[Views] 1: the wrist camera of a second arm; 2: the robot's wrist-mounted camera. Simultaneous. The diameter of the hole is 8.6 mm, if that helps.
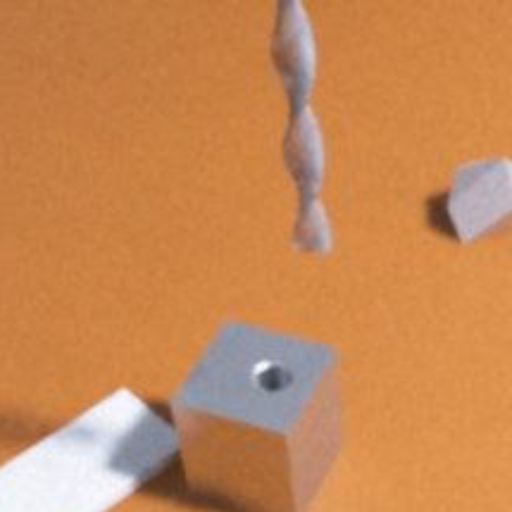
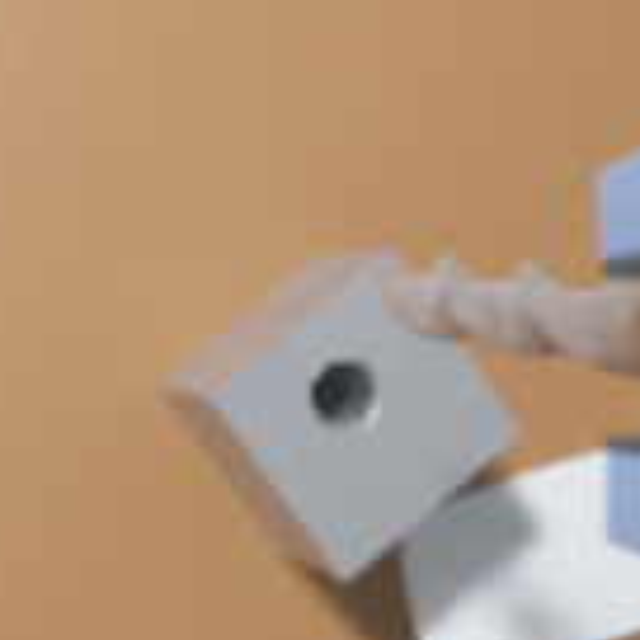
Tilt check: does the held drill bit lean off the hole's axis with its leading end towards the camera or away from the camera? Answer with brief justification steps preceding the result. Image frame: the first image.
If it were straight, the held drill bit would be seen about 52° from end-on
It's seen about 55° from end-on
Its back end leans 55 - 52 = 3° away from the camera, so its leading end points towards the camera
Final answer: Towards

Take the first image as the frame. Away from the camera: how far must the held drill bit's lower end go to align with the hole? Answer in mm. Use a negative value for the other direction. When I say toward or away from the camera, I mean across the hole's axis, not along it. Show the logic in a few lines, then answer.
The first image: leading end at [312, 247], hole at [272, 376]
The second image: leading end at [400, 293], hole at [345, 394]
Let g be the gap along the axis, d the offset away from the first image's camera, and s the offset to the right in the first image
s ≈ 11.6 mm
In the first image it looks 25.0 mm out along the axis: 0.72 g + 0.69 d - 0.02 s = 25.0
In the second image it looks -10.9 mm across the axis (down is positive): 0.96 d - 0.27 s = -10.9
Solving: g = 42.8 mm, d = -8.1 mm
Final answer: 8.1
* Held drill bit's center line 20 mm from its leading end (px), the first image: [303, 160]
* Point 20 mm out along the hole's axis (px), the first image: [264, 310]
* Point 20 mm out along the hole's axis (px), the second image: [396, 401]
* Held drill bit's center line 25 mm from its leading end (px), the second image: [488, 304]
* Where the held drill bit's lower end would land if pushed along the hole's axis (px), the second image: [288, 297]
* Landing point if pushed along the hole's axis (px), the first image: [325, 395]
